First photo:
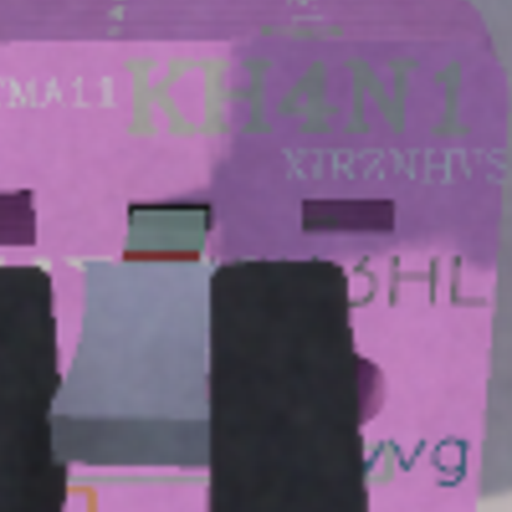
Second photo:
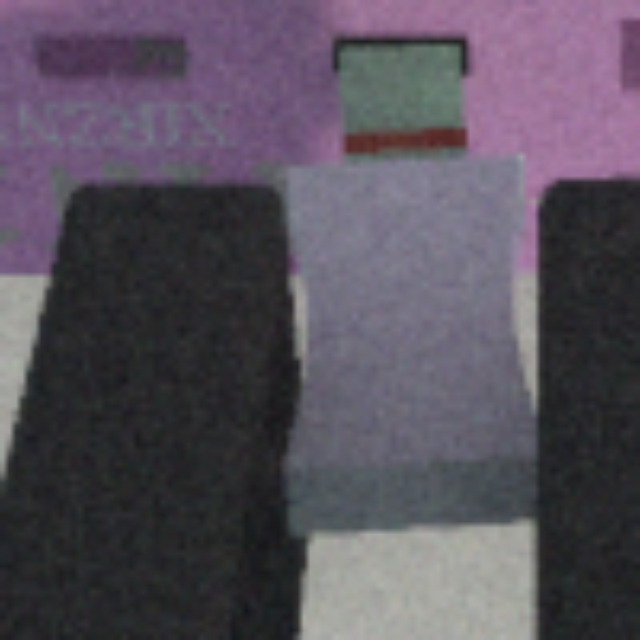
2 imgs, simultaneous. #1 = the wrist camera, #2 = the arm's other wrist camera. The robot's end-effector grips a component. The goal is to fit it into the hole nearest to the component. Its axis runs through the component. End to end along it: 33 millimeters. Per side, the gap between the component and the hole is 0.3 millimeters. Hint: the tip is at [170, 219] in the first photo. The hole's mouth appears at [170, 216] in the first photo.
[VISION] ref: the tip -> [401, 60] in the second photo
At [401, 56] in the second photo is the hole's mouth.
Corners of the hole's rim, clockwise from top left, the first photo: [129, 203], [210, 203], [210, 229], [130, 230]
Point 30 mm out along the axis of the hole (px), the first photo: [158, 398]
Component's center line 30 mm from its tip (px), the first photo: [132, 421]
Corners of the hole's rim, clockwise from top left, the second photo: [334, 38], [465, 38], [467, 74], [337, 74]
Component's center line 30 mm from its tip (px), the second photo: [417, 456]
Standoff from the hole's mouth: 0.4 mm
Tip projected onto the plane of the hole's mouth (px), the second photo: [401, 55]
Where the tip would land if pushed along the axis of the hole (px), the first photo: [170, 217]

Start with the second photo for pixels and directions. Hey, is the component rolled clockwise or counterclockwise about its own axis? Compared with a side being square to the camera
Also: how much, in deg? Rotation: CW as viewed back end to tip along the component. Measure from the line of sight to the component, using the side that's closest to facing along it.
Counterclockwise, 1.3 deg

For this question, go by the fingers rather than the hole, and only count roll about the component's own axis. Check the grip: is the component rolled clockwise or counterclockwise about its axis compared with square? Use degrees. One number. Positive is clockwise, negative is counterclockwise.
-0.1
